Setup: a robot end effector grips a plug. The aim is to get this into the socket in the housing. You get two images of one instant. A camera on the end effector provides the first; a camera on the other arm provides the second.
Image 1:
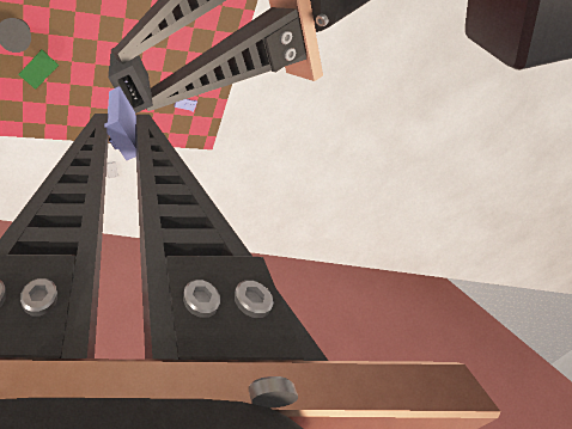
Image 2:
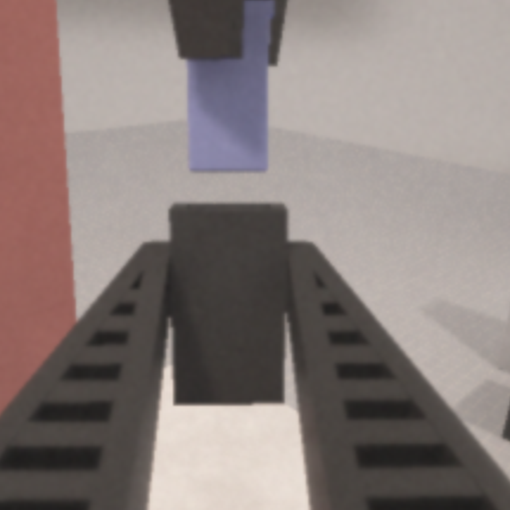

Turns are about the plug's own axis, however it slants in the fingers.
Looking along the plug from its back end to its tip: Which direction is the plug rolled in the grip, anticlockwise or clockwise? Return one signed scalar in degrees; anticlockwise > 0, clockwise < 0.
29
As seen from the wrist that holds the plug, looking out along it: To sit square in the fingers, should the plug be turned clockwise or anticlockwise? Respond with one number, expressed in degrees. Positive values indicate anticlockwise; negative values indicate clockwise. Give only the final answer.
-29
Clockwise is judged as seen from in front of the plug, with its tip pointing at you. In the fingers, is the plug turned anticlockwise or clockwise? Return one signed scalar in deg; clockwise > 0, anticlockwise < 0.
29
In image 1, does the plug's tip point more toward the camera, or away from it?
Away
